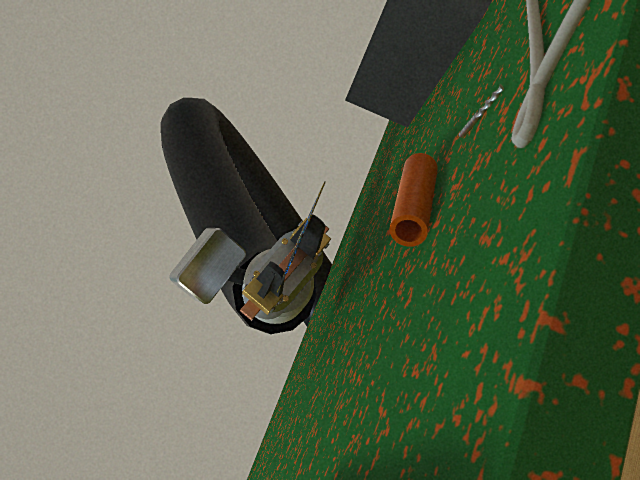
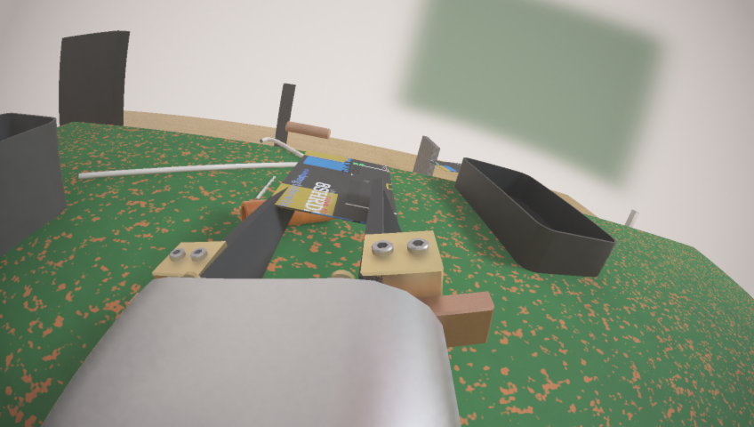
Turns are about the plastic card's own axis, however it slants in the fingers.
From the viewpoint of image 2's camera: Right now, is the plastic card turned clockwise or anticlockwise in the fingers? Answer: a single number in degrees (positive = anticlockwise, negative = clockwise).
-17.4
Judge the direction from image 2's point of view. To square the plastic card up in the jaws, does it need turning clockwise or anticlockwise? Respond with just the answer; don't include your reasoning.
Anticlockwise
